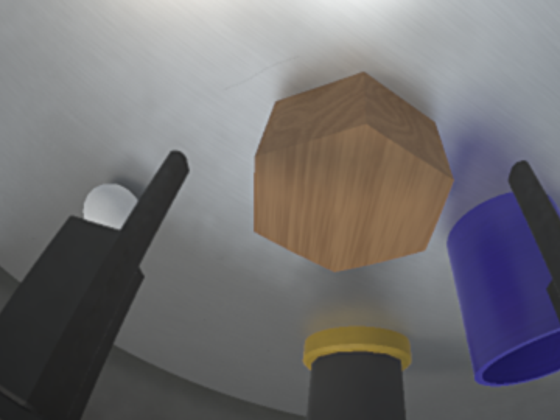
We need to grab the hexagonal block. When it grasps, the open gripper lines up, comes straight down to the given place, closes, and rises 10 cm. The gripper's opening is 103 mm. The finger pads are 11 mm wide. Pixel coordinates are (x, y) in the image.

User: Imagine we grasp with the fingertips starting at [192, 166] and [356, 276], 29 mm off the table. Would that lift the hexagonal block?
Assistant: No
